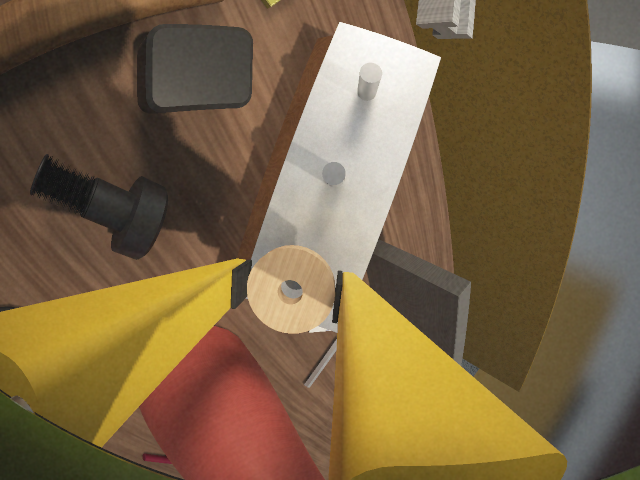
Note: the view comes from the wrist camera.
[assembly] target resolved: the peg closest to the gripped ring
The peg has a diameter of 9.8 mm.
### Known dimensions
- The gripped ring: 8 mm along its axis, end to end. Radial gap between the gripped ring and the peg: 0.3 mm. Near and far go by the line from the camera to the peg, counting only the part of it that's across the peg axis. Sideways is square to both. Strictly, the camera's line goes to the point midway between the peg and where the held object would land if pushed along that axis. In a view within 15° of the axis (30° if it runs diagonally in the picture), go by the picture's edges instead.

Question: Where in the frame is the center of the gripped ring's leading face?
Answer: (292, 286)

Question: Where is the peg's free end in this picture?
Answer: (295, 278)

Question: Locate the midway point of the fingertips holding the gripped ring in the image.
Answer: (292, 282)

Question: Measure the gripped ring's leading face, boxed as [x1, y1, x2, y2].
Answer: [252, 245, 335, 326]

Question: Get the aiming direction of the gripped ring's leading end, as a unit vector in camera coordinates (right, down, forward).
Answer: [0.06, -0.12, 0.99]

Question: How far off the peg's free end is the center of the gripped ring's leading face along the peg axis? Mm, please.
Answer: 0.3 mm

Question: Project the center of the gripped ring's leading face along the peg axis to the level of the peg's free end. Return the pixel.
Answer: (293, 286)

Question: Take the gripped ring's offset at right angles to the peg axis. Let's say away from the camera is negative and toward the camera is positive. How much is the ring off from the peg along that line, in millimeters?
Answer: -3.7 mm

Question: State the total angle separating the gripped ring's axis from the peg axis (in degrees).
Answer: 0 degrees
